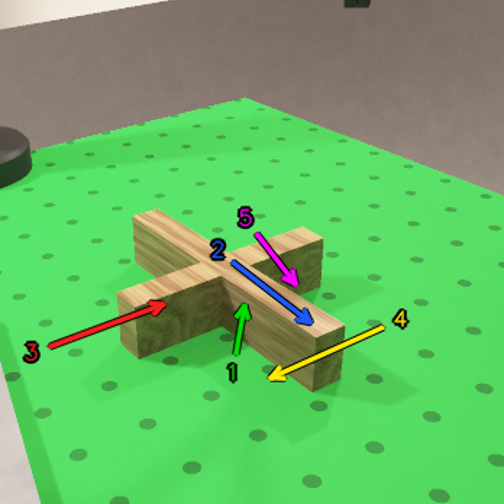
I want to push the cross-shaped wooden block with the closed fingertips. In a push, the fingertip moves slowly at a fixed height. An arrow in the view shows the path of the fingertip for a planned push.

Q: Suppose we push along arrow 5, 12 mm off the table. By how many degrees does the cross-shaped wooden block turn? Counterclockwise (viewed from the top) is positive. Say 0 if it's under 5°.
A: -23
